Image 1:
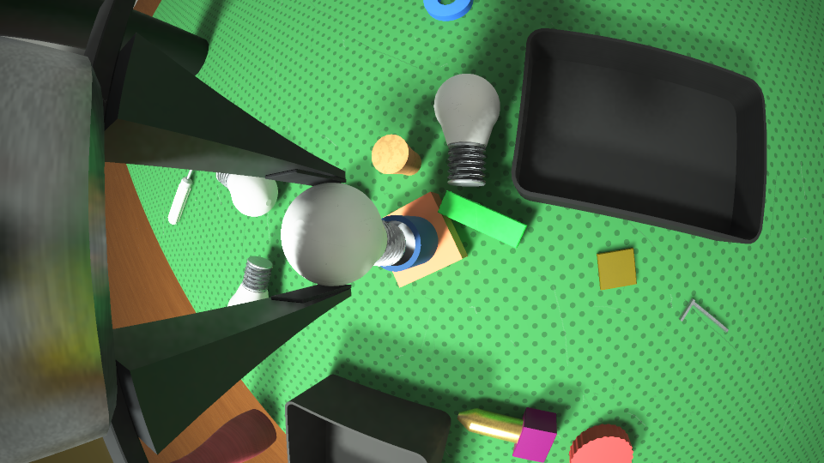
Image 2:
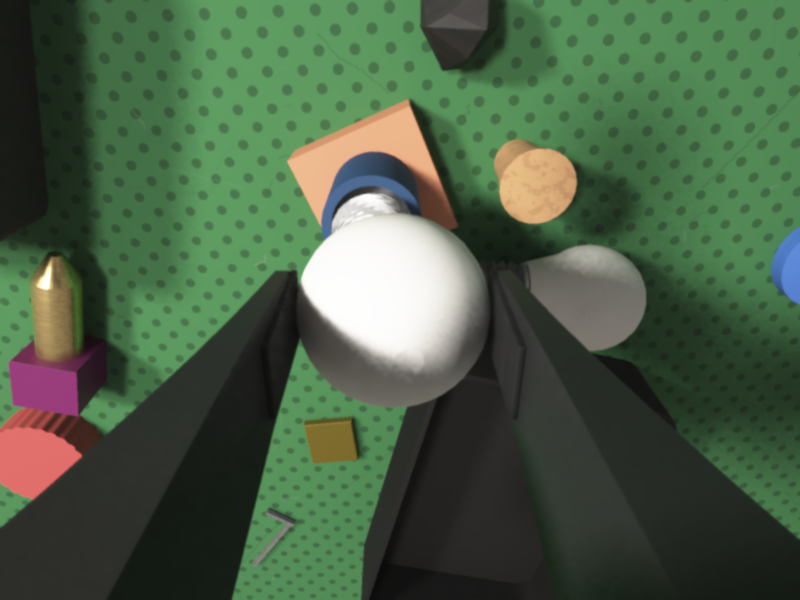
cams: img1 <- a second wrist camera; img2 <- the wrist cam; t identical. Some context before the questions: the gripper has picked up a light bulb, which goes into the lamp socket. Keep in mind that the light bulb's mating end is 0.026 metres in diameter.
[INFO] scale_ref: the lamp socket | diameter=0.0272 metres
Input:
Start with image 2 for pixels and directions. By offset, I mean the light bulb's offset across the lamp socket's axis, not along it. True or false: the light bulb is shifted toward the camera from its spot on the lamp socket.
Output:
True
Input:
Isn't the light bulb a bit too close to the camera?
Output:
Yes
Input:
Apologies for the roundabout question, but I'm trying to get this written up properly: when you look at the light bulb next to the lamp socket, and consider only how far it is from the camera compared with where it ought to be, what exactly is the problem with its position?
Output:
It's too close to the camera
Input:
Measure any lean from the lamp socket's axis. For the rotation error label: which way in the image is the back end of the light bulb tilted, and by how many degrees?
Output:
Right, 8°
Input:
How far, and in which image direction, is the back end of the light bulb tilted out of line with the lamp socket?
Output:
8° to the right
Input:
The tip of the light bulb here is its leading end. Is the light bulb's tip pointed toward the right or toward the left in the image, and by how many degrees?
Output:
Toward the left, 8°
